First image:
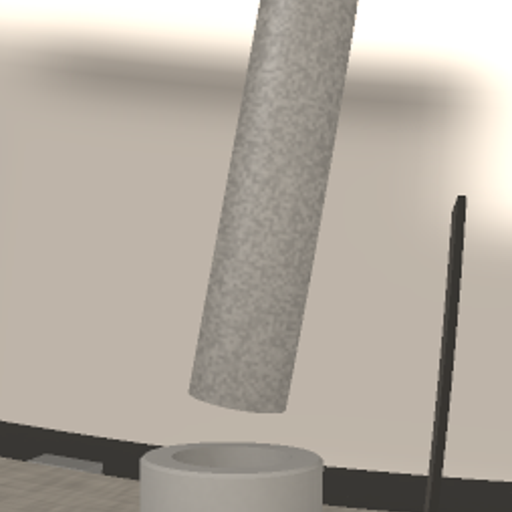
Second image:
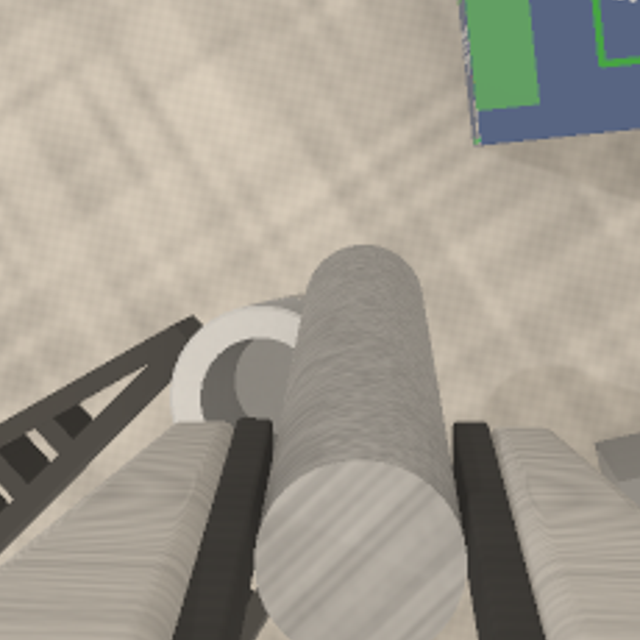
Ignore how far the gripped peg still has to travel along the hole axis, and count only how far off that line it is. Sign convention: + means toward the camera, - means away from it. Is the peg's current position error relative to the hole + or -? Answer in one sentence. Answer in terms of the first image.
The error is -.
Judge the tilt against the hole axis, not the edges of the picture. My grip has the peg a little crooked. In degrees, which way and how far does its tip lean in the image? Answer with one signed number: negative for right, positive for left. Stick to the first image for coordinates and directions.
10°
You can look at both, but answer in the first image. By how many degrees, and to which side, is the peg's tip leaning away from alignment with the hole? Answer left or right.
10 degrees, left
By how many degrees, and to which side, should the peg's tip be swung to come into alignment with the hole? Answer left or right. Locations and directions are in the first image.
10 degrees, right
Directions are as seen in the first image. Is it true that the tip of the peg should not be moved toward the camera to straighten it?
No
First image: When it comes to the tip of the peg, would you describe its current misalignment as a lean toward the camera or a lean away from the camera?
Away
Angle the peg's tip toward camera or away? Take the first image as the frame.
toward
